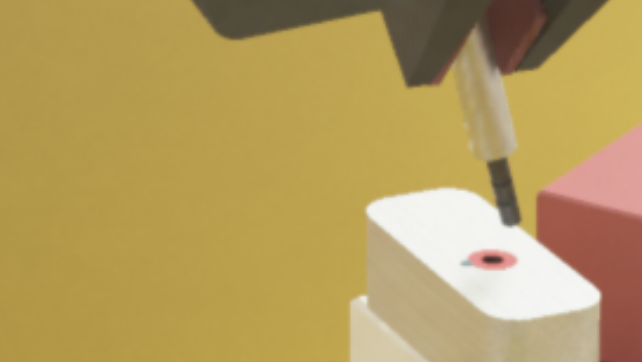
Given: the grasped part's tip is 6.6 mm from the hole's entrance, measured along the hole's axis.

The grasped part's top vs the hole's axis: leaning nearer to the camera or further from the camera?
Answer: nearer
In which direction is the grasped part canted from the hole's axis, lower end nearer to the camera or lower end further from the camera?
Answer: further
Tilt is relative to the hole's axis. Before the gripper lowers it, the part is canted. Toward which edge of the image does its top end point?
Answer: Left
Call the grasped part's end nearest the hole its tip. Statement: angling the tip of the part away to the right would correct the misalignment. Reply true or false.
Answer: false
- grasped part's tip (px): (511, 223)
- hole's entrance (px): (492, 259)
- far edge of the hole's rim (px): (492, 255)
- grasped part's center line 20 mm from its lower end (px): (486, 116)
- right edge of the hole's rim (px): (504, 260)
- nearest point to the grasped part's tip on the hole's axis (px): (493, 222)
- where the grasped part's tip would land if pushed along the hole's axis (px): (511, 261)
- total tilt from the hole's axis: 14°
